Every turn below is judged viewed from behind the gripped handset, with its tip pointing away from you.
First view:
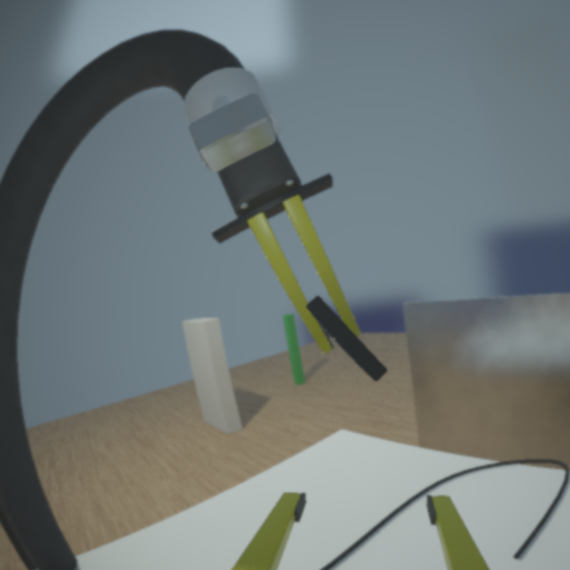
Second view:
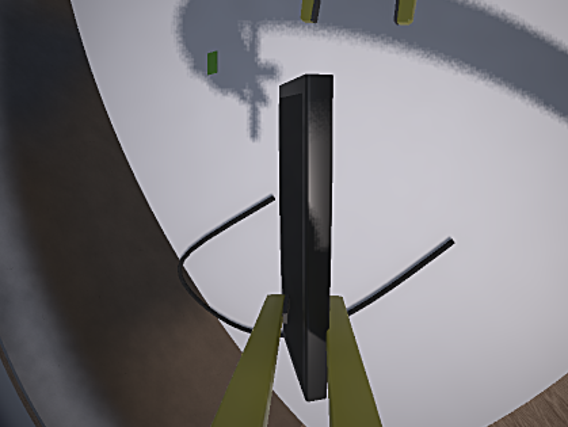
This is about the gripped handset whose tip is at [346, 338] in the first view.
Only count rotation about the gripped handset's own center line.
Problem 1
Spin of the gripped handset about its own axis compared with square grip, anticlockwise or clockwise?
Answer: Clockwise

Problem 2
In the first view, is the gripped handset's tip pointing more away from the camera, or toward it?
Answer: Toward

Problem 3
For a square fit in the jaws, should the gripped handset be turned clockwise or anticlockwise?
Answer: Anticlockwise
